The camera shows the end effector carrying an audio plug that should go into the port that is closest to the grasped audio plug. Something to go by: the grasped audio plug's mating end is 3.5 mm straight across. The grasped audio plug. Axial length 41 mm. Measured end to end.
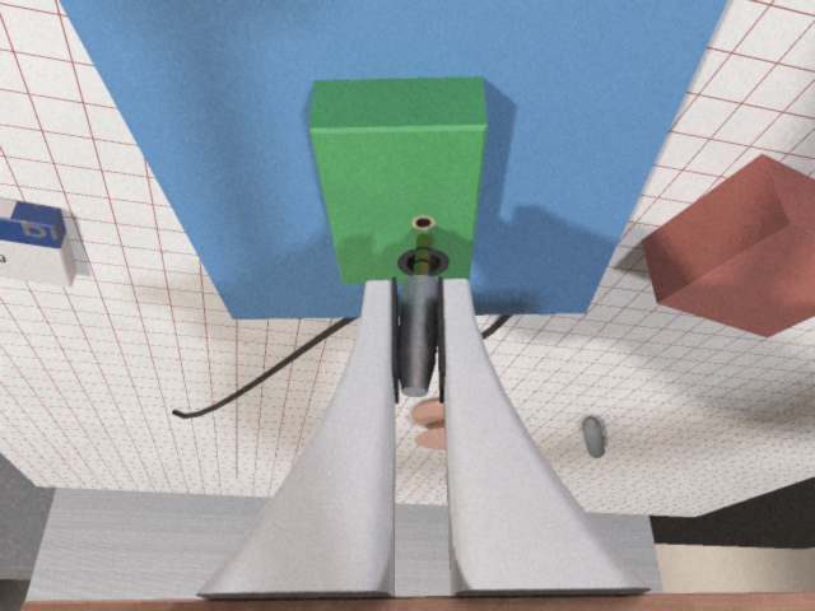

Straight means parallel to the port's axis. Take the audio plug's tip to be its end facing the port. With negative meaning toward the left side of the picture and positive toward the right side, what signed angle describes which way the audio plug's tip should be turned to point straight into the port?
-4.0°
